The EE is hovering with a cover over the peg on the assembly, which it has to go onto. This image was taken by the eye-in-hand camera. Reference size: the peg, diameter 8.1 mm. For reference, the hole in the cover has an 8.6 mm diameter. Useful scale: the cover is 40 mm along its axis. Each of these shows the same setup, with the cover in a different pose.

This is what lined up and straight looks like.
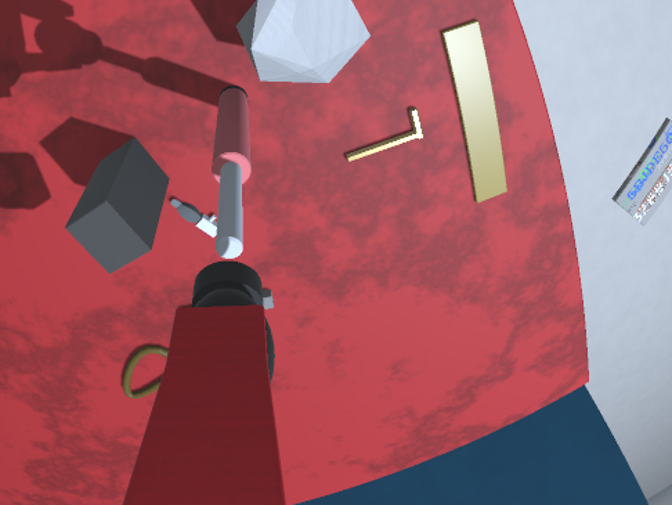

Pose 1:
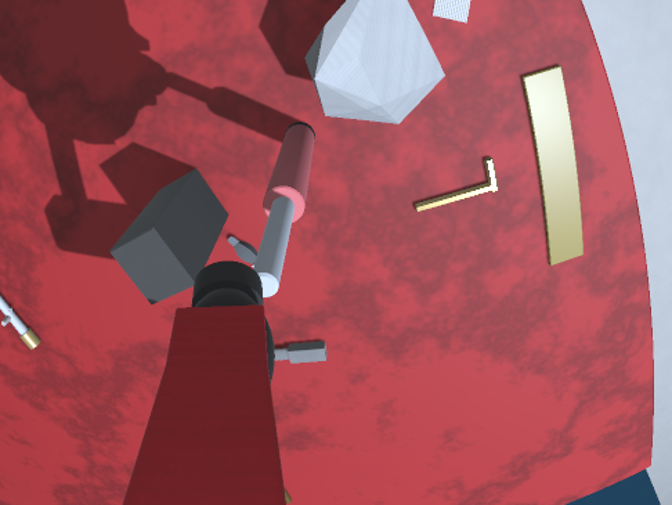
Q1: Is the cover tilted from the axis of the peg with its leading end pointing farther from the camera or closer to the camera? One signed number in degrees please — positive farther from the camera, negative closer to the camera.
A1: -3
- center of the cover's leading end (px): (228, 286)
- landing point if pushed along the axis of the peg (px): (229, 282)

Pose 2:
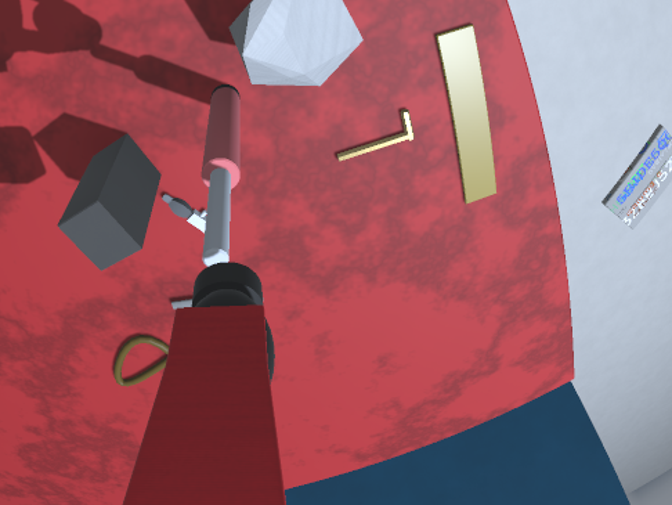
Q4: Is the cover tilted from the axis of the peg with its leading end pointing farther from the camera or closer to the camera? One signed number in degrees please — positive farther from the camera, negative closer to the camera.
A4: 3
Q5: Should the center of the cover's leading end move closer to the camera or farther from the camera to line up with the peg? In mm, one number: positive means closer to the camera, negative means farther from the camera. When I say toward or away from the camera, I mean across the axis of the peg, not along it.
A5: -5.6
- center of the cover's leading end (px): (227, 288)
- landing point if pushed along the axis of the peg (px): (229, 246)
